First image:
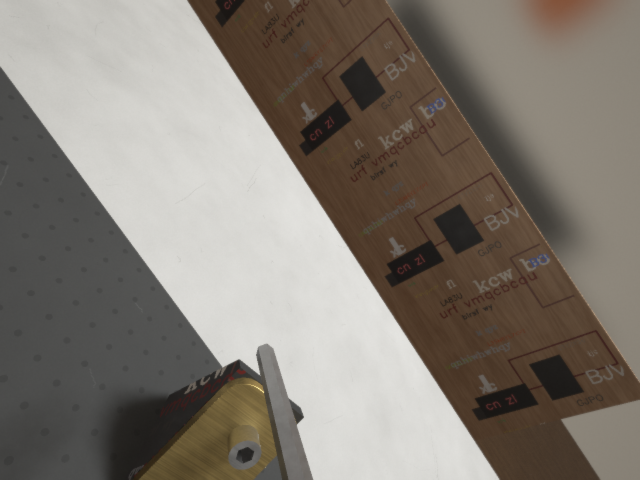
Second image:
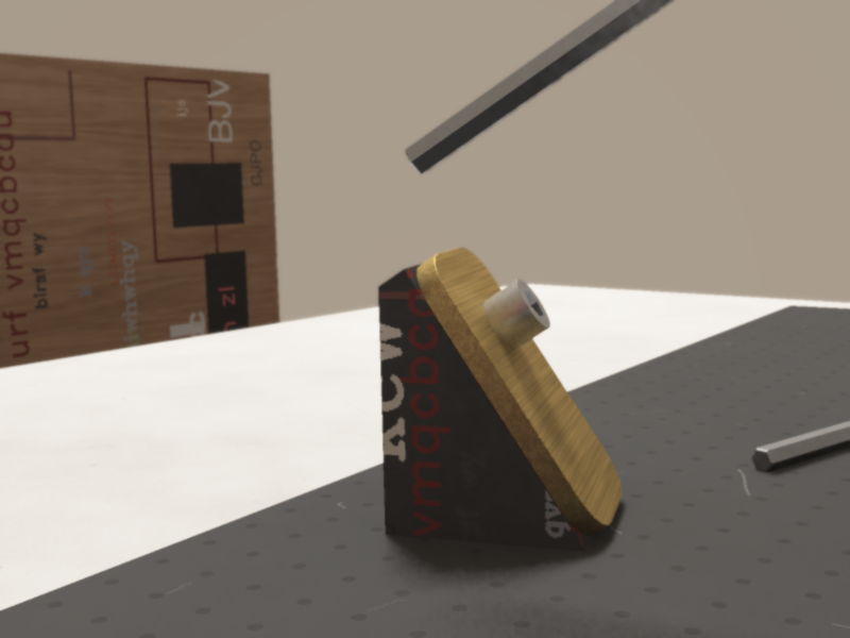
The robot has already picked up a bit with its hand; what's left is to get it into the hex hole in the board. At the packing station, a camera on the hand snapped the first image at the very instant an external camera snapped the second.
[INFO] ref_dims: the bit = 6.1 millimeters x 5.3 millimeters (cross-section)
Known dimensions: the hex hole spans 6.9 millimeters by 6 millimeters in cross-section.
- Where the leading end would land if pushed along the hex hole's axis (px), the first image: (264, 349)
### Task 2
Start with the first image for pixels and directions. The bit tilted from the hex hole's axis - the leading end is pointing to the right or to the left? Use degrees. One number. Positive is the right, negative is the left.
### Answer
1
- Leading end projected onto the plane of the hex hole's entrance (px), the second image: (408, 166)
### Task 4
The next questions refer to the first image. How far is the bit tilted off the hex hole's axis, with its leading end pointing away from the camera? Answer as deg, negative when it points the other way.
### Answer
-1
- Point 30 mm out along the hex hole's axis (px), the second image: (661, 221)
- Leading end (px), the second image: (414, 162)
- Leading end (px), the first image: (264, 351)
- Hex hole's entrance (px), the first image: (245, 455)
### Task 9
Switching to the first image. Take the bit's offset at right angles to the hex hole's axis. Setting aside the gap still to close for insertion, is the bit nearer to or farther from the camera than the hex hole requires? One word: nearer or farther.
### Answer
nearer
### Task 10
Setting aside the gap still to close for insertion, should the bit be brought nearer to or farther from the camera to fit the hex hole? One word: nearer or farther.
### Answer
farther
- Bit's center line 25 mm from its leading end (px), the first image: (276, 396)
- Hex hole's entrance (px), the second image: (534, 303)
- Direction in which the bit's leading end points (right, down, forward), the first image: [-0.26, -0.20, 0.95]
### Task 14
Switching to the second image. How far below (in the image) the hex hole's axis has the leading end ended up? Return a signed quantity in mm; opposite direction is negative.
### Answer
-35.1
